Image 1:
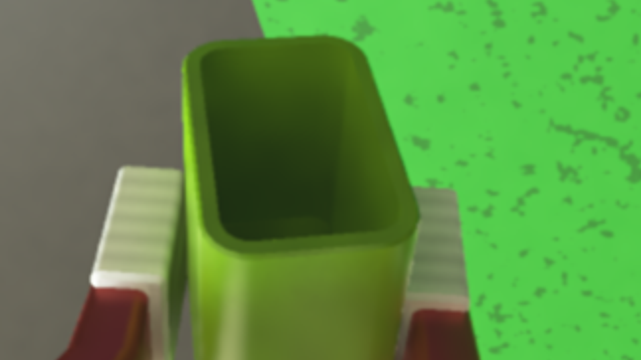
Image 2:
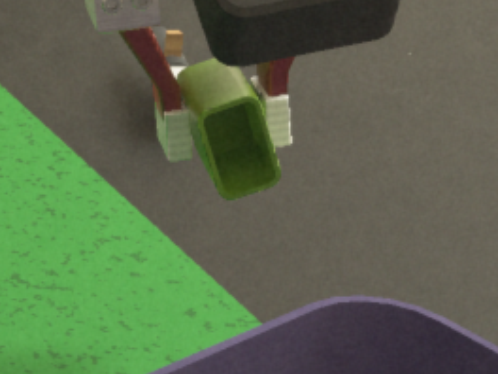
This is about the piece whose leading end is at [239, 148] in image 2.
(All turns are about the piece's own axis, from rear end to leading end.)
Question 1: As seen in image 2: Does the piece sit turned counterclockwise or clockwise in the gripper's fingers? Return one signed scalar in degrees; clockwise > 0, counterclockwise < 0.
-11
